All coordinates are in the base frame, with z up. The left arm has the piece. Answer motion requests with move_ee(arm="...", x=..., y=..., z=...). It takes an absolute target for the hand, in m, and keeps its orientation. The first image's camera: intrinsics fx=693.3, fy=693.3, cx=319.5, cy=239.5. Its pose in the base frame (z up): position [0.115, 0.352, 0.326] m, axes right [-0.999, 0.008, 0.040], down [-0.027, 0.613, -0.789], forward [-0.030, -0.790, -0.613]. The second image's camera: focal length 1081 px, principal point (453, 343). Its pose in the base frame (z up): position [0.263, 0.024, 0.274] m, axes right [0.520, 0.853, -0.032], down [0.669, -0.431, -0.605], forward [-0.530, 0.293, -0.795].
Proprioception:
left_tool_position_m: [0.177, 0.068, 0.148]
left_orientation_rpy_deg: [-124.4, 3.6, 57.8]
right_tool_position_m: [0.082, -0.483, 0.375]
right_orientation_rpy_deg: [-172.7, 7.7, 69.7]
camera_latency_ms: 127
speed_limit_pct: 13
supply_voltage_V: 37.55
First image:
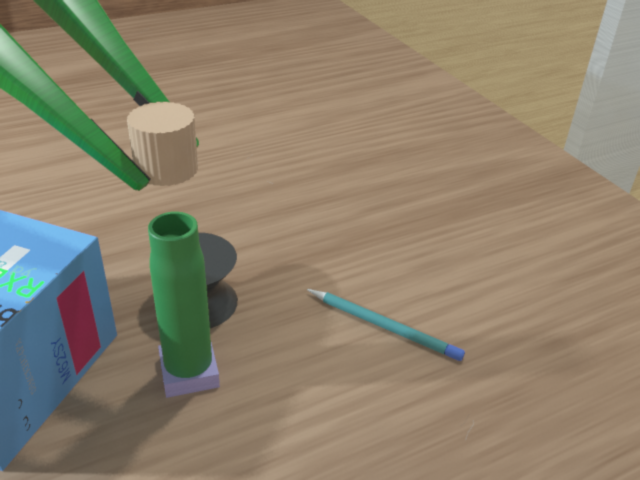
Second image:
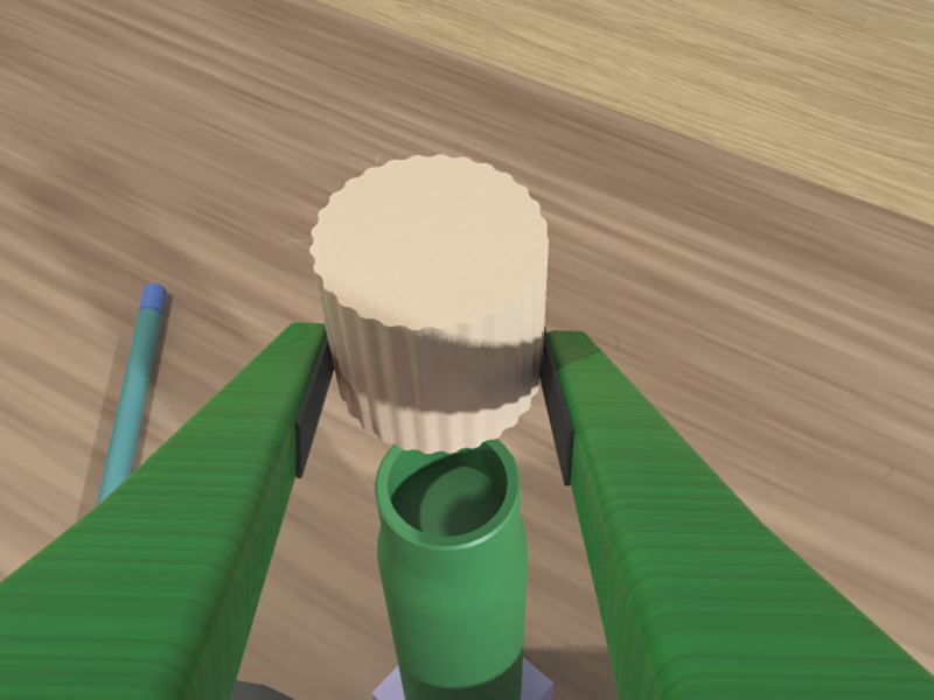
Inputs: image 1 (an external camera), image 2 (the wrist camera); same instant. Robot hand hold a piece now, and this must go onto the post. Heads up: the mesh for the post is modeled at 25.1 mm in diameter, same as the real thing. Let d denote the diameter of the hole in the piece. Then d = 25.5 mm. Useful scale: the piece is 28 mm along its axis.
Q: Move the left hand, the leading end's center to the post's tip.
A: move_ee(arm="left", x=0.177, y=0.068, z=0.114)
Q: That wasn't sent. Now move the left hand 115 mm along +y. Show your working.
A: Now at [0.177, 0.068, 0.148]
Move by [0.000, 0.115, 0.000]
x: 0.177 + 0.000 = 0.177
y: 0.068 + 0.115 = 0.183
z: 0.148 + 0.000 = 0.148
Final answer: move_ee(arm="left", x=0.177, y=0.183, z=0.148)
